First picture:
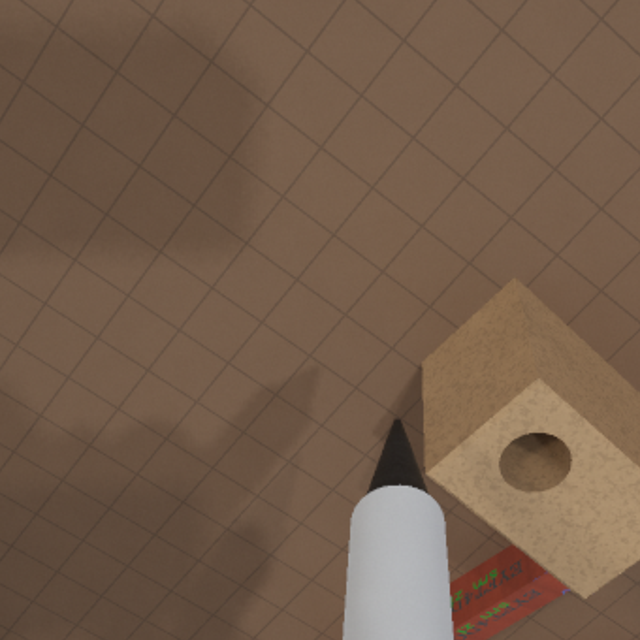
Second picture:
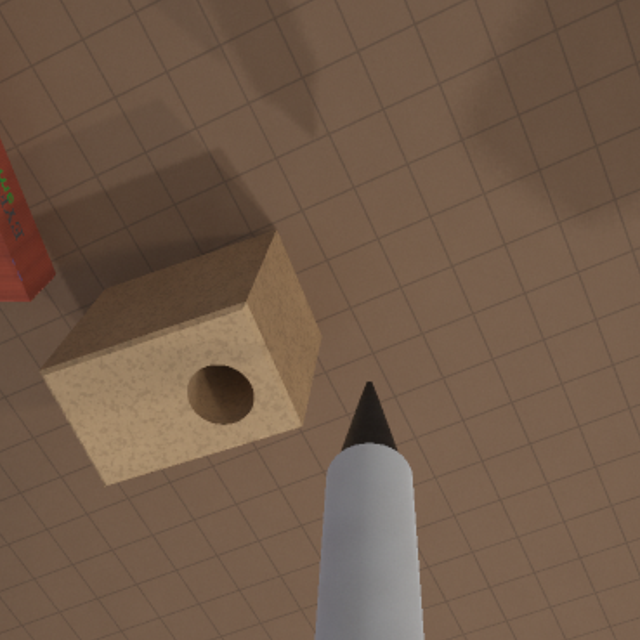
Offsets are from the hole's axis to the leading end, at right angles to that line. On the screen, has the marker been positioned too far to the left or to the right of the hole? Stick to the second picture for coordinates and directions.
It has been positioned too far to the right.

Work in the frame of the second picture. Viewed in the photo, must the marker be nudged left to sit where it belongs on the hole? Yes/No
Yes

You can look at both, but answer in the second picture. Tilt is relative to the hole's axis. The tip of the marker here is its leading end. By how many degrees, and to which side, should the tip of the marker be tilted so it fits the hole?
2.7° to the right

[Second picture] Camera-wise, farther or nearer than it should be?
Nearer

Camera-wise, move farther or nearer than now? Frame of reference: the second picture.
Farther

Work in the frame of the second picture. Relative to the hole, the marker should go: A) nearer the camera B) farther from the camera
B
